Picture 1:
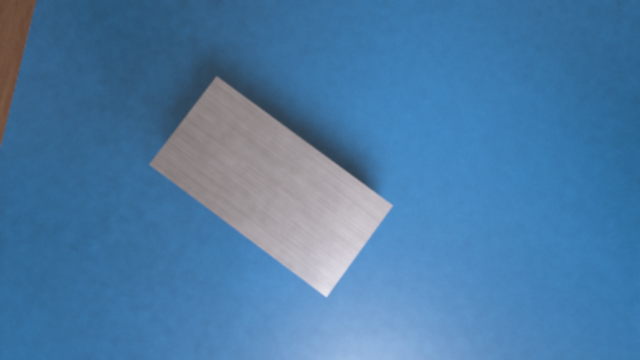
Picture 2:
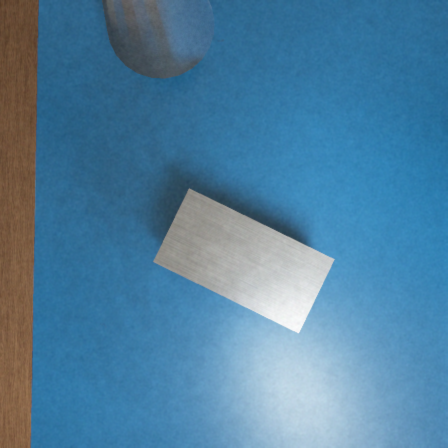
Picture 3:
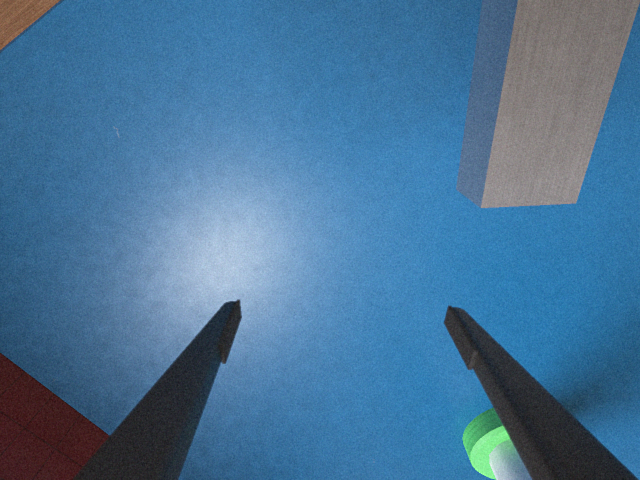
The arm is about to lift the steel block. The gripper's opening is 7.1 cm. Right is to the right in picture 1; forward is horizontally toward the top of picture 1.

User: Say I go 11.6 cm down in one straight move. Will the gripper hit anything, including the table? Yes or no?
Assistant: Yes
